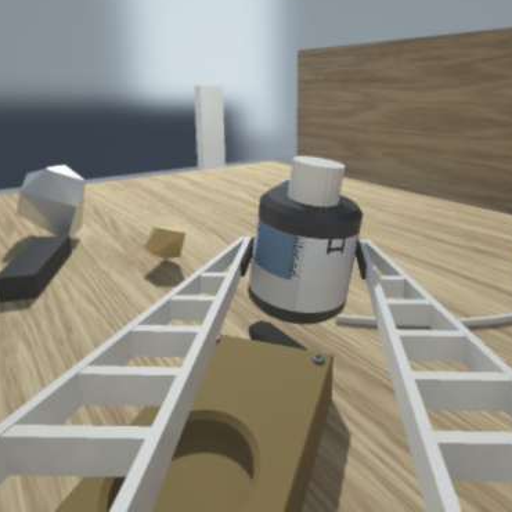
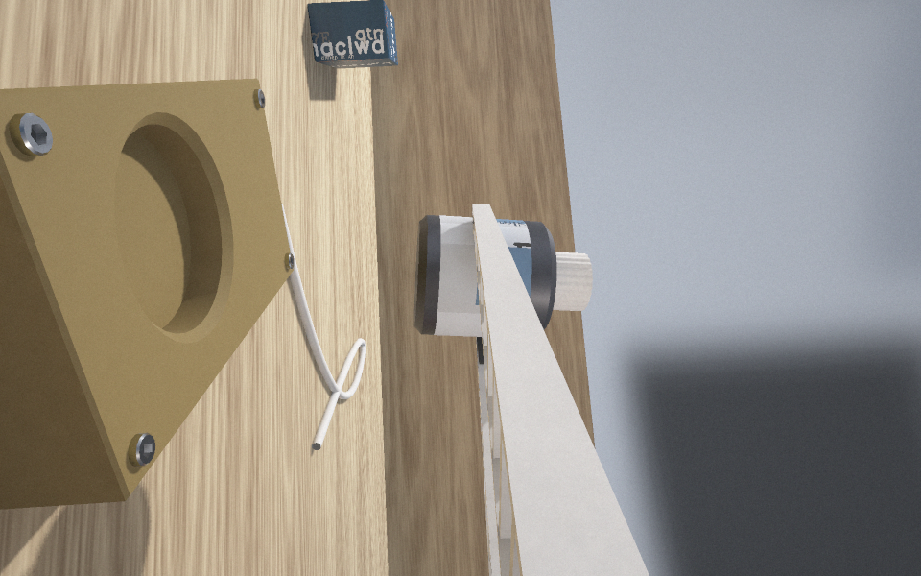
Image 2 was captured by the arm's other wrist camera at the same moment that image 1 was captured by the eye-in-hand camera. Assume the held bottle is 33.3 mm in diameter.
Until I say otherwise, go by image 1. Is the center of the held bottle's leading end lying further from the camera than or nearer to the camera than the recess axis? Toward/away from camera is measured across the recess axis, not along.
further
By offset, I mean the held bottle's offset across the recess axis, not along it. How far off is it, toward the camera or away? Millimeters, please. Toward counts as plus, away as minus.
-18.6 mm
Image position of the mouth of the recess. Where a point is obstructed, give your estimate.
(184, 471)
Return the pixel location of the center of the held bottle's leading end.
(296, 298)
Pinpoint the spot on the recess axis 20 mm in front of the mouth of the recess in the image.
(180, 415)
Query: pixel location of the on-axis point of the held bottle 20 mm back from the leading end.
(305, 244)
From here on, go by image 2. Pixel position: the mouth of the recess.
(186, 230)
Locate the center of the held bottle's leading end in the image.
(416, 274)
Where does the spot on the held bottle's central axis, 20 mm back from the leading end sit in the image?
(487, 277)
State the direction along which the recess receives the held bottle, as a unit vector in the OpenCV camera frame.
[-1.00, 0.06, -0.02]
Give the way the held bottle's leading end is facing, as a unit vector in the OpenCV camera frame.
[-0.99, -0.05, -0.11]
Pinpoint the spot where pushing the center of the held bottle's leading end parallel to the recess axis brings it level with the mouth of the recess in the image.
(260, 283)
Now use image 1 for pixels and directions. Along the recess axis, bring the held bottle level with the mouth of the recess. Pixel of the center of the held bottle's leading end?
(295, 404)
